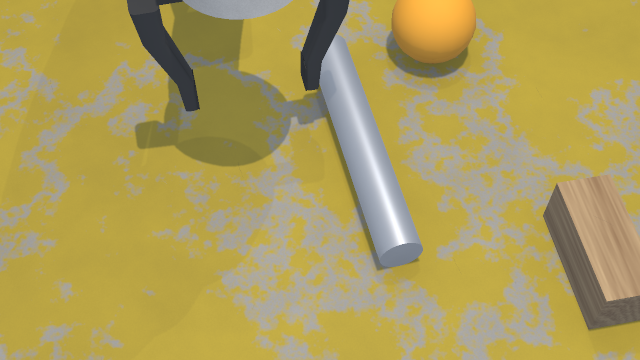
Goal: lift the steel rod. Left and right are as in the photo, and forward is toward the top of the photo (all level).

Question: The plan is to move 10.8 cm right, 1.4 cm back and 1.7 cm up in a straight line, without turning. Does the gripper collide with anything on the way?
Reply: No
